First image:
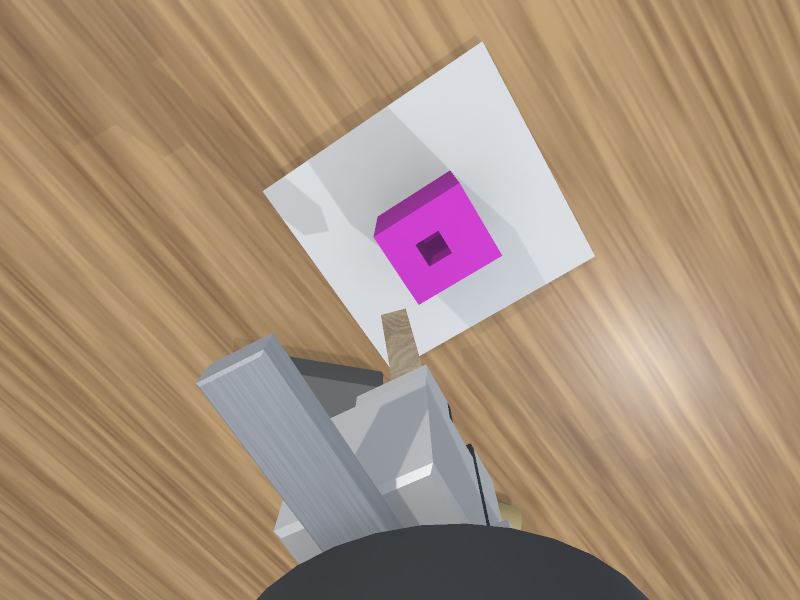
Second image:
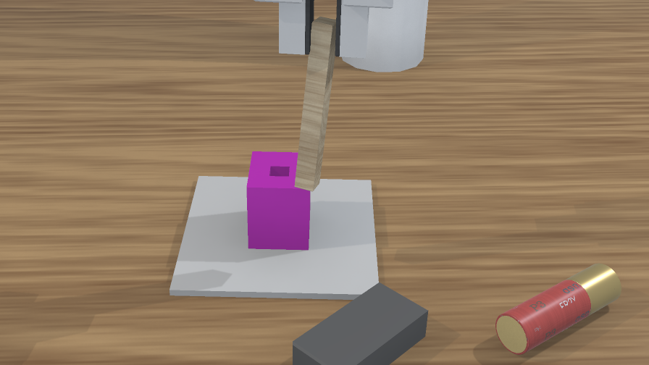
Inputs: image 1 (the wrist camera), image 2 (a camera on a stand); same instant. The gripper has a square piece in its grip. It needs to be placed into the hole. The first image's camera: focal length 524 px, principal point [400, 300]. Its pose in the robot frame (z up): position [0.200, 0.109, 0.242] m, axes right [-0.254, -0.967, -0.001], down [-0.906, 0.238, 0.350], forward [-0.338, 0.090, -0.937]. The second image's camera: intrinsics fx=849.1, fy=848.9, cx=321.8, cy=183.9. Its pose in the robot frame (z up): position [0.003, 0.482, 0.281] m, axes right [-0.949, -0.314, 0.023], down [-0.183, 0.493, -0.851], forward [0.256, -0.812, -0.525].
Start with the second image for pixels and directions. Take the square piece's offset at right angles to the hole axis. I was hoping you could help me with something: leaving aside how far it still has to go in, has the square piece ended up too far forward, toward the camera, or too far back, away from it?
forward
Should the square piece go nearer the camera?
No
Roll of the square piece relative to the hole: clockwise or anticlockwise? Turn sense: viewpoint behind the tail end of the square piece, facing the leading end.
Clockwise
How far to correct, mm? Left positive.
15 mm
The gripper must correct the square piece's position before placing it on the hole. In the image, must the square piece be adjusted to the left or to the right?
To the left
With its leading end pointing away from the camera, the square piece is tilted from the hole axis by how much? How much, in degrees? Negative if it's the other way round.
-4
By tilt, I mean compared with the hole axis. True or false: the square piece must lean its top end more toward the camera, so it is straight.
True
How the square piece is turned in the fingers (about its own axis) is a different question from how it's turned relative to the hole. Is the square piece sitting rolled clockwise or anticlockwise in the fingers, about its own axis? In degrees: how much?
Clockwise, 14°
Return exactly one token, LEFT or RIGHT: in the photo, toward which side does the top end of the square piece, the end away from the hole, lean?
RIGHT
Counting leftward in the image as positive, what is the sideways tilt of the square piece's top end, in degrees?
-5°
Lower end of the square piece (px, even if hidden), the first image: [396, 322]
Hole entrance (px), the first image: [433, 248]
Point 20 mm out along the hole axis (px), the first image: [437, 263]
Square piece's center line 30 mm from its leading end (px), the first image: [404, 359]
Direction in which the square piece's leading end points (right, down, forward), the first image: [-0.10, -0.38, 0.92]
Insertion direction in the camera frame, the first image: [0.00, -0.35, 0.94]
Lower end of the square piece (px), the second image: [307, 185]
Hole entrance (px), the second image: [279, 171]
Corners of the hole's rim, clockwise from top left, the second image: [270, 166], [289, 166], [288, 176], [269, 176]
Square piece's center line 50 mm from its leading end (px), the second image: [317, 95]
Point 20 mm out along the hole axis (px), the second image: [279, 139]
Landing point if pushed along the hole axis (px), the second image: [306, 199]
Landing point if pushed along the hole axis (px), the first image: [396, 314]
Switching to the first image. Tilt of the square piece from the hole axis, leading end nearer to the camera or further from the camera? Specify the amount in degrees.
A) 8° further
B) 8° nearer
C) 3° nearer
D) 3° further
C
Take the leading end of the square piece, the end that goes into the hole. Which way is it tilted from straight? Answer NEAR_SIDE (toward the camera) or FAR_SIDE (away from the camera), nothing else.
NEAR_SIDE
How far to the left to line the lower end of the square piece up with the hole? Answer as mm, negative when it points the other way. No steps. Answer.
-17
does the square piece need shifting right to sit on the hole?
yes
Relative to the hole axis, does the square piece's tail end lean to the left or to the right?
Right
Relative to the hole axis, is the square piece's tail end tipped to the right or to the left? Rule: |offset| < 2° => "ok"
Right
